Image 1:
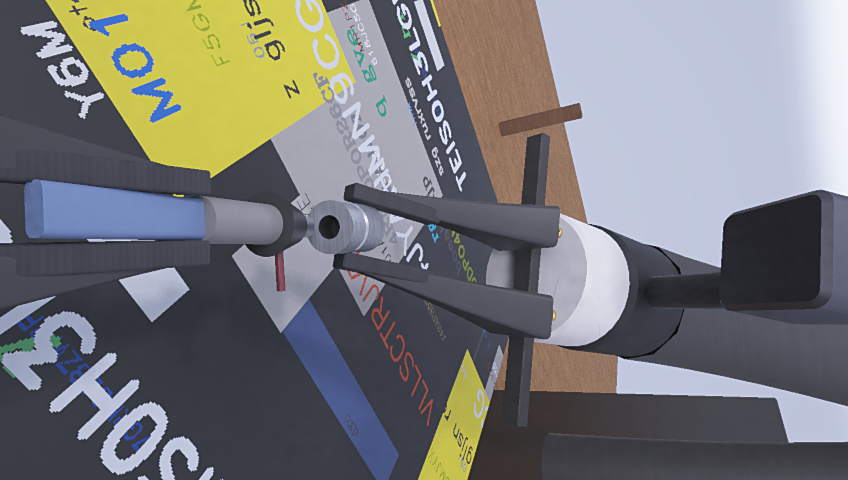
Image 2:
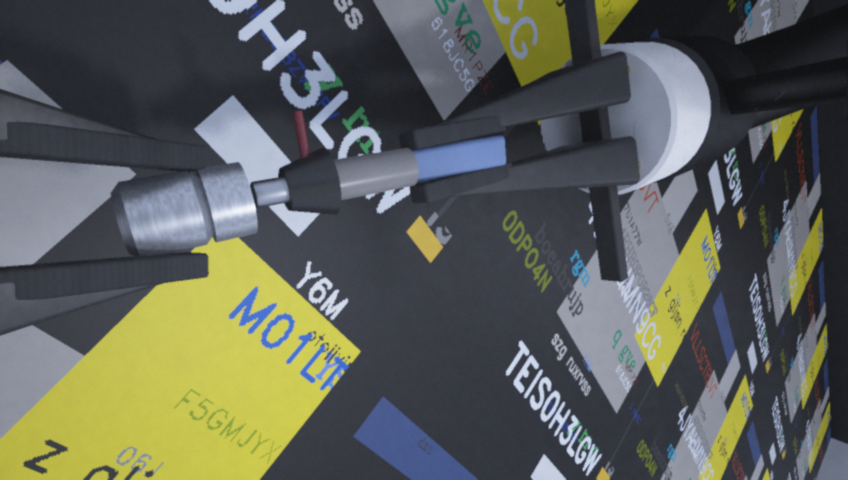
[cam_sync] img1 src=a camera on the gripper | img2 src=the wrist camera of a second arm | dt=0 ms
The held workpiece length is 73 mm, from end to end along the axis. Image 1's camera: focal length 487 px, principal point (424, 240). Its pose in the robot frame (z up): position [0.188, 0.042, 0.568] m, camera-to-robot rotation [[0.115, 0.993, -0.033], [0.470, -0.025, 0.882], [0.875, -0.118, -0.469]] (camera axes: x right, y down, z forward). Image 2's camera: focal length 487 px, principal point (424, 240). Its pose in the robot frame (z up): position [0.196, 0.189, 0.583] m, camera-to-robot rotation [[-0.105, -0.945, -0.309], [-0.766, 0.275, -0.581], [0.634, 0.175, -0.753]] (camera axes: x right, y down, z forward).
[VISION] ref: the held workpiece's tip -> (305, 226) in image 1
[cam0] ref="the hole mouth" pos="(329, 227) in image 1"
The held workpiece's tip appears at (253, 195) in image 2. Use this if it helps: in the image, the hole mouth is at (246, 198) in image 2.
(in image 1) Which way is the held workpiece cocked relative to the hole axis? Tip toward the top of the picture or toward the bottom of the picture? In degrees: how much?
Down, 1°
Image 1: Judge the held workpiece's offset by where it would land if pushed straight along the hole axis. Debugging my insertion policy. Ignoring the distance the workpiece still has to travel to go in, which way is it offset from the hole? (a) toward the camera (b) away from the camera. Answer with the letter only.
b
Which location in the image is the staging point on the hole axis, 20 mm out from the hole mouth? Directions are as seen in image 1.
(288, 225)
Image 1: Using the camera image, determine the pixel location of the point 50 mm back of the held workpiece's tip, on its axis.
(161, 217)
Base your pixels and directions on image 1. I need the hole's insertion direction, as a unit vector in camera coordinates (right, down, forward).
[0.33, -0.01, 0.94]
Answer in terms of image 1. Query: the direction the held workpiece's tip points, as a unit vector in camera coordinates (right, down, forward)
[0.33, 0.01, 0.94]
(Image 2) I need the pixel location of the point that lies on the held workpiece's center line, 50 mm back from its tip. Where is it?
(437, 161)
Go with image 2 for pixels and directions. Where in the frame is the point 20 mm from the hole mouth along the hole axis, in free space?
(333, 180)
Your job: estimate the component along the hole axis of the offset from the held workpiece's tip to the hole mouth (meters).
0.0027 m
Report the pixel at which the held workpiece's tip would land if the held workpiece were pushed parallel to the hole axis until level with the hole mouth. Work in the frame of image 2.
(241, 197)
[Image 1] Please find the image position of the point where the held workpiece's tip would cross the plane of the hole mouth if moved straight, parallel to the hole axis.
(310, 227)
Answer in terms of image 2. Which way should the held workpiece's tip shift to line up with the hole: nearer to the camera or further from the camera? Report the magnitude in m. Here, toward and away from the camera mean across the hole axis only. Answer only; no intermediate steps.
Nearer, 0.0061 m
